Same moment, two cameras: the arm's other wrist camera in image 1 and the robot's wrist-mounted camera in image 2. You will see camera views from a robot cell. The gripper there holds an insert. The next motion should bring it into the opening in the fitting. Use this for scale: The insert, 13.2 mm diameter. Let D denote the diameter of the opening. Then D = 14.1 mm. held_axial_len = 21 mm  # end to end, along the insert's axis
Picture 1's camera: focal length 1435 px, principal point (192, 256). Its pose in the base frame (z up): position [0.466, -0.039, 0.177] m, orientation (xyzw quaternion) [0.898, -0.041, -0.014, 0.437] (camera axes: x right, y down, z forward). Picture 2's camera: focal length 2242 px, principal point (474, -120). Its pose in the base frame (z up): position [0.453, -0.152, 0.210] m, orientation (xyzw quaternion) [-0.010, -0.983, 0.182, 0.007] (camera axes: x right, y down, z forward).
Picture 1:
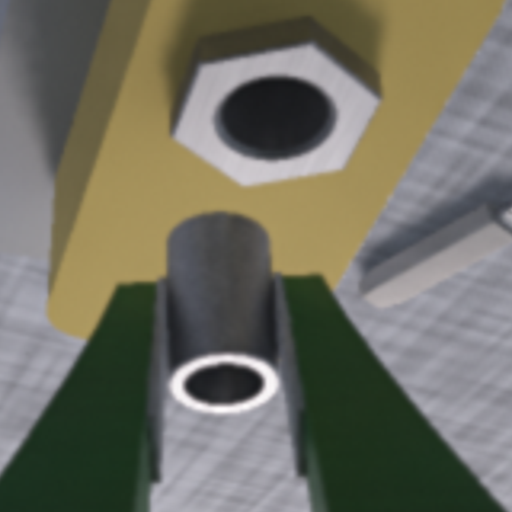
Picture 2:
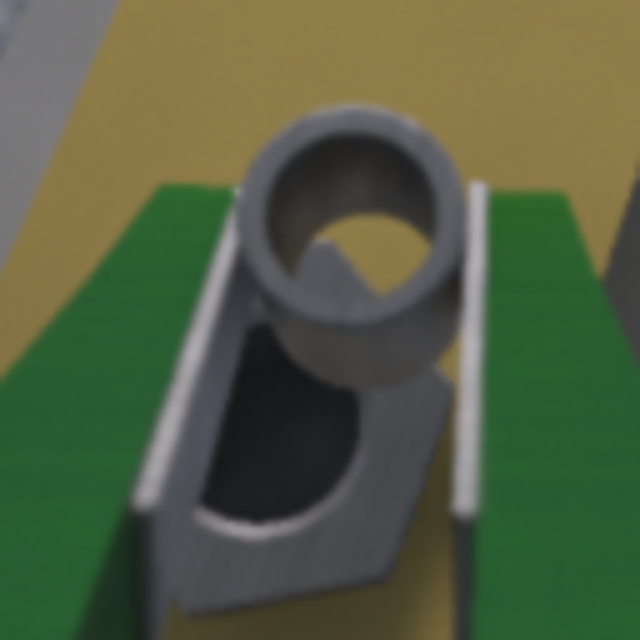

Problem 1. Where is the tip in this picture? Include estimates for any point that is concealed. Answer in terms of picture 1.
(217, 244)

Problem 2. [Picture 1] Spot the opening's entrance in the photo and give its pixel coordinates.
(275, 119)

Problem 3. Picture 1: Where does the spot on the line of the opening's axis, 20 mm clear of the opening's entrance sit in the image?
(283, 241)

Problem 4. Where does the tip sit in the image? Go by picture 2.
(368, 288)

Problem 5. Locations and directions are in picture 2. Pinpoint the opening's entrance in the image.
(259, 420)

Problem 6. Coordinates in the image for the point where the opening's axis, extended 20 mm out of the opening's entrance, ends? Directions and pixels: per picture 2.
(233, 378)

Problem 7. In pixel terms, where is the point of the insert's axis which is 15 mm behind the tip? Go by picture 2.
(356, 237)

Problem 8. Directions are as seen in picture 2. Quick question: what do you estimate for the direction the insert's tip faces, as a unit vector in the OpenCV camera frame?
[0.00, 0.37, 0.93]

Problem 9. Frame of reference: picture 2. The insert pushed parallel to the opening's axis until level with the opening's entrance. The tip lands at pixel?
(375, 327)

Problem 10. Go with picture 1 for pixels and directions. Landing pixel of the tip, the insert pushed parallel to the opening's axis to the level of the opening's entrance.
(215, 156)

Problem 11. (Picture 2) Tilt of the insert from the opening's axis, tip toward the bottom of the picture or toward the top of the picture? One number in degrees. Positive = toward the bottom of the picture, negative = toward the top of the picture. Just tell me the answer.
1

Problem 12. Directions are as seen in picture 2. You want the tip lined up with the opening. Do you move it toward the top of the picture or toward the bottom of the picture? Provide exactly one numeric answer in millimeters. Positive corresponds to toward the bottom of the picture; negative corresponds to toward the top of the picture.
7

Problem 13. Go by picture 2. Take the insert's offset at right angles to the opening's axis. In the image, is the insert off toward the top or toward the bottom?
Top

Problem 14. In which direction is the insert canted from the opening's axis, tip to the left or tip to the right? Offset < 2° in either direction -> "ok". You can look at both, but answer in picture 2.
ok

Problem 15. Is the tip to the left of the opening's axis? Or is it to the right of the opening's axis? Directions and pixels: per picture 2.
right

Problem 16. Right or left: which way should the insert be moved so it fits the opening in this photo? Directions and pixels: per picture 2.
left
